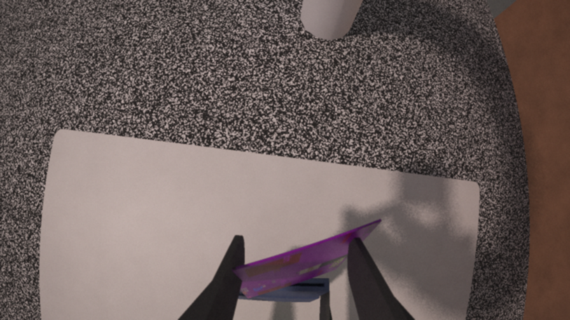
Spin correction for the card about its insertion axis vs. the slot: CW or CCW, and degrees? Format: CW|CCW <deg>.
CW 20

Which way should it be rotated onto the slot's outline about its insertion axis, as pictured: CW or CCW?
CW

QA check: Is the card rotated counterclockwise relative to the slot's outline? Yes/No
Yes

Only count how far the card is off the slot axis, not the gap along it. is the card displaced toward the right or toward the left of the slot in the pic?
toward the right

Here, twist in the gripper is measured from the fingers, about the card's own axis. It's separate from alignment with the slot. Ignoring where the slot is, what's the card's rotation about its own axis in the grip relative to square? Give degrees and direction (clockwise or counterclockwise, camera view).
20° counterclockwise

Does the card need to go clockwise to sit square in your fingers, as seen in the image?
Yes

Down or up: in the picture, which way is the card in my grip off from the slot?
down

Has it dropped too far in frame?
Yes

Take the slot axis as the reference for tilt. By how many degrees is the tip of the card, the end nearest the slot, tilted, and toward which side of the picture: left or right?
4° to the right
